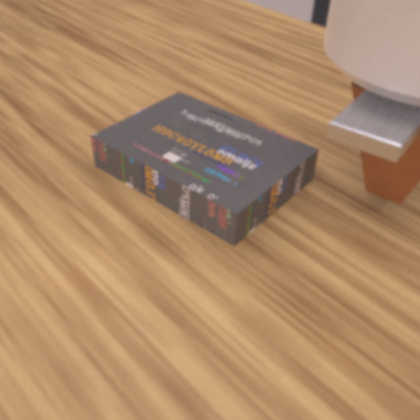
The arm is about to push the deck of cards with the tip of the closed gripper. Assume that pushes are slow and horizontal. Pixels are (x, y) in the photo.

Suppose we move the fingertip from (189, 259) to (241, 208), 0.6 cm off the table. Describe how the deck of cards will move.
It slides, and turns counterclockwise by about 20° (seen from above).
